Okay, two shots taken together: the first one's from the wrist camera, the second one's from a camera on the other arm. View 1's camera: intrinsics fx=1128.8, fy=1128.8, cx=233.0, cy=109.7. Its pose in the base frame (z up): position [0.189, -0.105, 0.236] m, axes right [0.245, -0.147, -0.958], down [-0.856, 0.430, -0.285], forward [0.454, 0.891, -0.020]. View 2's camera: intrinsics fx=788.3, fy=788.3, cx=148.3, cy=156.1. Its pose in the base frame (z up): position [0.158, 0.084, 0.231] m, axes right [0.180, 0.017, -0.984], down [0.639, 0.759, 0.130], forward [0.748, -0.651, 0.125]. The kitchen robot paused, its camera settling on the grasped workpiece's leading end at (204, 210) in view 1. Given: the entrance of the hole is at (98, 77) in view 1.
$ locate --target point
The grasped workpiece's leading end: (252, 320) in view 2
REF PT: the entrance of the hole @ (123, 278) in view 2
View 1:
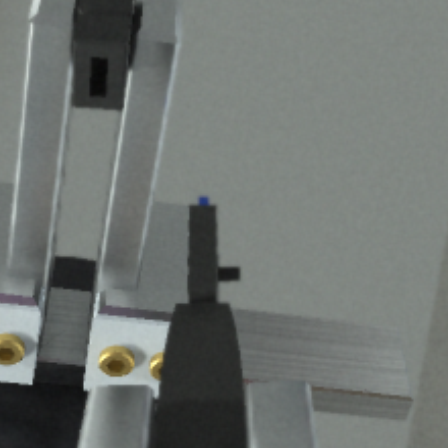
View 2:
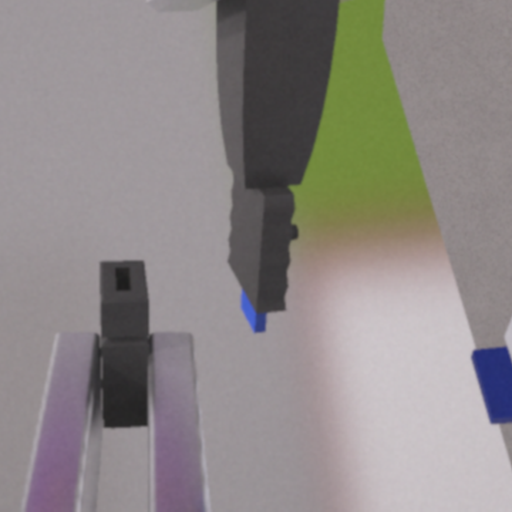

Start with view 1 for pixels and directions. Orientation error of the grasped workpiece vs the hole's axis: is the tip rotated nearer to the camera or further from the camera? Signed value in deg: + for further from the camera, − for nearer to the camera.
0.0
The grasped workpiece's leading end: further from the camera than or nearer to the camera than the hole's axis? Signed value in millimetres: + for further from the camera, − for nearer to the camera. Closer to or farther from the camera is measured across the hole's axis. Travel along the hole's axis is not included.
17.8
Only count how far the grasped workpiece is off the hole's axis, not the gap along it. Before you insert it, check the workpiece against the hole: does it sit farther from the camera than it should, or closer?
Farther
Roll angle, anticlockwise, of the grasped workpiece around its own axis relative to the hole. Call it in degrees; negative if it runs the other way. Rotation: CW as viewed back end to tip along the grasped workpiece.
7.1
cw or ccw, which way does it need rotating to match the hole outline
cw
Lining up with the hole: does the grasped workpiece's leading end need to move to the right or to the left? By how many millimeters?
left, 14.9 mm
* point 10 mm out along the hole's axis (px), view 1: (92, 126)
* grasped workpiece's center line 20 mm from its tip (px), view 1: (203, 324)
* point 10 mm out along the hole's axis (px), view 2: (122, 217)
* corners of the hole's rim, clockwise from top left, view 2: (114, 267), (129, 267), (131, 290), (116, 291)
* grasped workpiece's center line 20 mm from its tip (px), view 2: (263, 171)
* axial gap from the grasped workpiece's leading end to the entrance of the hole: 4.6 mm
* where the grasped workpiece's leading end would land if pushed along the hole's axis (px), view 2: (250, 350)
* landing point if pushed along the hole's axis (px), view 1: (204, 187)
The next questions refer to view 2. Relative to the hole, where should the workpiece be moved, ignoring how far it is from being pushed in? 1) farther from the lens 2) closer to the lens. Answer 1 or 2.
1
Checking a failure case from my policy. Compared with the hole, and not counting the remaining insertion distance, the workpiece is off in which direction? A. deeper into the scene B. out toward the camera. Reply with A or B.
B
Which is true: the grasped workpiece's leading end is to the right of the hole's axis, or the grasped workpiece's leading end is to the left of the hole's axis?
right
